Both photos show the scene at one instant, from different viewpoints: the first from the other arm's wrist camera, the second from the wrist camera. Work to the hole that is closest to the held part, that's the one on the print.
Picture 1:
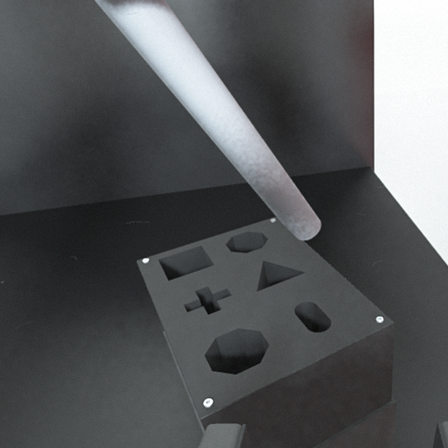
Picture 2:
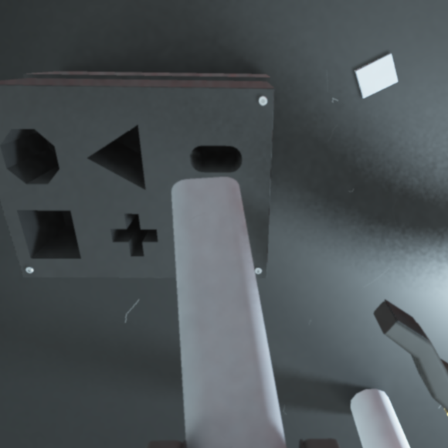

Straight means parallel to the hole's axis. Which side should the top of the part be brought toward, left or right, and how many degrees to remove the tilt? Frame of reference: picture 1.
Right, 22°
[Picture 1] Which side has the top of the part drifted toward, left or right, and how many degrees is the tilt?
Left, 22°
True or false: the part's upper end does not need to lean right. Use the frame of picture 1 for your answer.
false
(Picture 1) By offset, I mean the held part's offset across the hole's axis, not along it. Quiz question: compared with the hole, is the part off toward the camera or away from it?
Away from it
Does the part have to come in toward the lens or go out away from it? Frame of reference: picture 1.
in
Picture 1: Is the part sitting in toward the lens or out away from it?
out
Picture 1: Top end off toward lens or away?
toward
